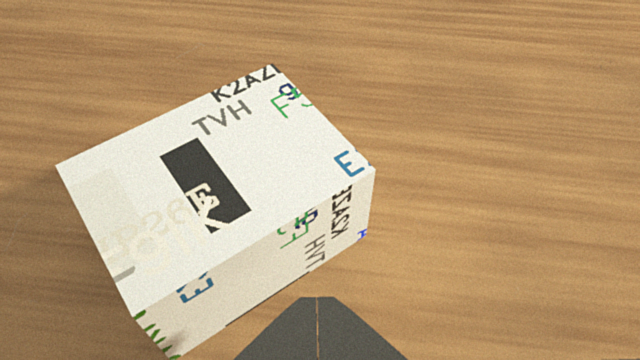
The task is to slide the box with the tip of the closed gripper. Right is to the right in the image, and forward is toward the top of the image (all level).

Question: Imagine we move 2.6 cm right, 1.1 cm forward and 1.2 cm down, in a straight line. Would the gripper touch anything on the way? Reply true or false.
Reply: false
